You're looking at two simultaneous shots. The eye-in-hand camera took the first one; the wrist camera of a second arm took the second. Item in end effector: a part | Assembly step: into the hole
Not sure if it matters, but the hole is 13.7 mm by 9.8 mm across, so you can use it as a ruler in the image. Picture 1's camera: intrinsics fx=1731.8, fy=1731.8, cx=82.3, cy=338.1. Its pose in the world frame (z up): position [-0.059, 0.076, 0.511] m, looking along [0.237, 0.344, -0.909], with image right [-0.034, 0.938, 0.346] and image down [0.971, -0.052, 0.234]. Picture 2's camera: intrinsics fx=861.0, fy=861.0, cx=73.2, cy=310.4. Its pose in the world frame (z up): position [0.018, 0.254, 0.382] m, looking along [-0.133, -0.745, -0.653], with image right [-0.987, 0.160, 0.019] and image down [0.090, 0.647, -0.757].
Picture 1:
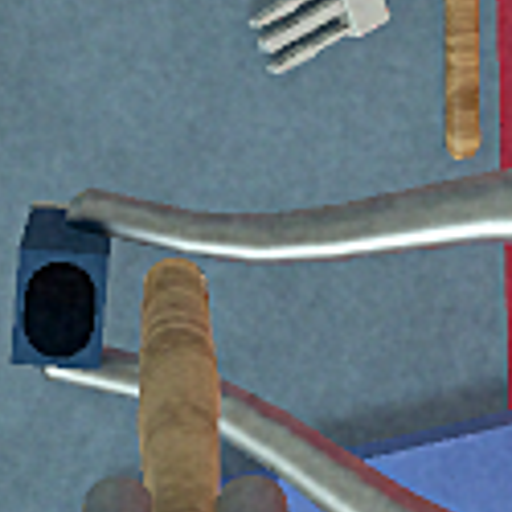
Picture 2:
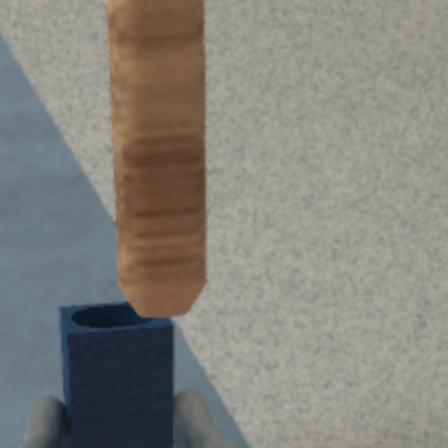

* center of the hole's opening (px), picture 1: (59, 310)
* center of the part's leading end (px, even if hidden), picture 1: (173, 295)
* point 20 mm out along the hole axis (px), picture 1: (54, 345)
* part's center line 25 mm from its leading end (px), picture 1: (175, 342)
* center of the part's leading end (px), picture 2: (163, 311)
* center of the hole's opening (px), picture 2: (114, 315)
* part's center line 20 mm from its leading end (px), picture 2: (159, 167)
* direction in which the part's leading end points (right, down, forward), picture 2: [0.06, 0.95, 0.32]
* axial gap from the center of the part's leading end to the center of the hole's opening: 0.57 cm
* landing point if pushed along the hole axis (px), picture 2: (163, 349)
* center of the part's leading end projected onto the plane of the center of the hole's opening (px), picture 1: (172, 286)
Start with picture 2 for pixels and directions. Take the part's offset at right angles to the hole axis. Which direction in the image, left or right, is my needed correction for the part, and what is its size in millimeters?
Left, 7.2 mm
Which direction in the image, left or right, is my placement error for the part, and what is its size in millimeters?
Right, 7.2 mm
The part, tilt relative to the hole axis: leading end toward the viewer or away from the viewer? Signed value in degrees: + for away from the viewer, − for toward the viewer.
-1
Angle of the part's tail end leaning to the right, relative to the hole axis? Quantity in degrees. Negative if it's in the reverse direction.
-1
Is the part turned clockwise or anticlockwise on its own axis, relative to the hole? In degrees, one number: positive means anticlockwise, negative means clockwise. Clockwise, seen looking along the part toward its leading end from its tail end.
1
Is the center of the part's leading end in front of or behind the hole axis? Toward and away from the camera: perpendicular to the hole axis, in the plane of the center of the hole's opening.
in front
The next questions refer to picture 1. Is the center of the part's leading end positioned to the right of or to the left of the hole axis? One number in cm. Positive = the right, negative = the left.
1.54
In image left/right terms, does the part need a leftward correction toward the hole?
Yes
